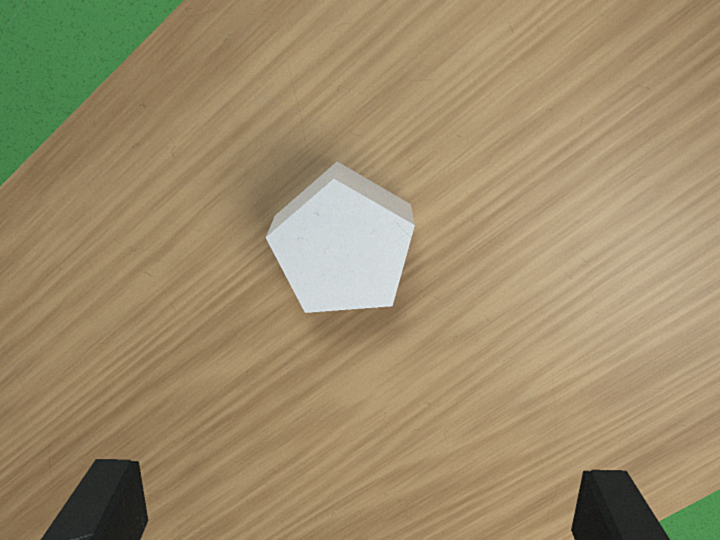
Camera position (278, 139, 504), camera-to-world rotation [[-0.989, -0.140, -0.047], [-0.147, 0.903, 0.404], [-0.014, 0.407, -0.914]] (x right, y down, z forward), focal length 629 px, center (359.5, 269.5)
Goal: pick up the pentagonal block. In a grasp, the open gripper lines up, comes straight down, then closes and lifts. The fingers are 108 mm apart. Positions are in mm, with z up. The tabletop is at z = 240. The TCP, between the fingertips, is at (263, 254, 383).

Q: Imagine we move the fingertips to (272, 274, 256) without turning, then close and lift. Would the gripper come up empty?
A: Yes.
